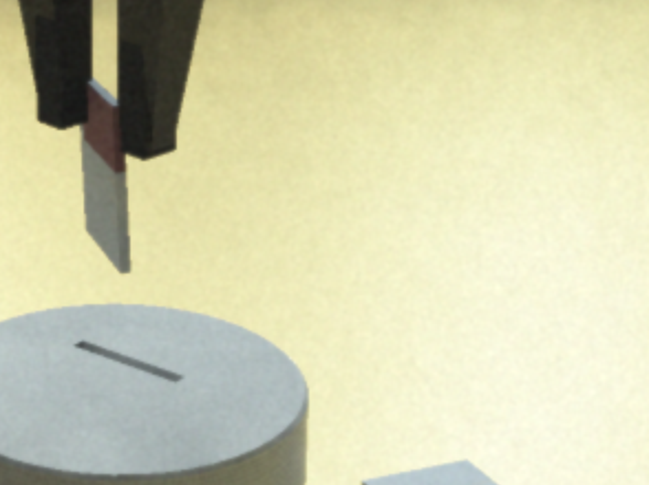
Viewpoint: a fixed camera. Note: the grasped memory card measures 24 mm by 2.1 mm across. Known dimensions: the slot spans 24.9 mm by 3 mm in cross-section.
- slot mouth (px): x=127, y=360
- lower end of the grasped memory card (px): x=107, y=251
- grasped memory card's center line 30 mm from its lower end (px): x=100, y=98
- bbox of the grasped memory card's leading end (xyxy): [85, 229, 131, 274]
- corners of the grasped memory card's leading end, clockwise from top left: x=85, y=231, x=95, y=229, x=131, y=273, x=120, y=274
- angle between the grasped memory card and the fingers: 3 deg
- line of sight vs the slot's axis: 63 deg
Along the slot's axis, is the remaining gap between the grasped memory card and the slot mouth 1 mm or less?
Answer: no
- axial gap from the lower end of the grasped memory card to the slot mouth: 25.1 mm
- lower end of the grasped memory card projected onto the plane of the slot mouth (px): x=108, y=371
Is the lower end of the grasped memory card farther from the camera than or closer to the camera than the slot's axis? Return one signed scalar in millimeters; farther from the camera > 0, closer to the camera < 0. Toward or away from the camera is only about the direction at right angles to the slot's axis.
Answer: -4.4
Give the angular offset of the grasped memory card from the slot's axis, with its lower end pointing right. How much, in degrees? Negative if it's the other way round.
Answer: 2
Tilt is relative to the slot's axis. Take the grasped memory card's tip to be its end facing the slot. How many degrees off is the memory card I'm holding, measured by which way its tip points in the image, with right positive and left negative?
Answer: 2°
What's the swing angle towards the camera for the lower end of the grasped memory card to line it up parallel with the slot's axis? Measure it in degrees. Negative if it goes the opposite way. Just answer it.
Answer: -2
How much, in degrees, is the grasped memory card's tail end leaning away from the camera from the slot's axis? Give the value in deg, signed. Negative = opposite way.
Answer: 2
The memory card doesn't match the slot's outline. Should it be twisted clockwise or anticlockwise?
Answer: anticlockwise
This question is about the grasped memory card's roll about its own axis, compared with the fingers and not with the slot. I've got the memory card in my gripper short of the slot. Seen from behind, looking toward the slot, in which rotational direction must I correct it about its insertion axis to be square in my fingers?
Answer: Counter-clockwise
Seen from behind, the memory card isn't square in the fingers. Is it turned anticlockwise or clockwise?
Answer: clockwise
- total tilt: 3 deg
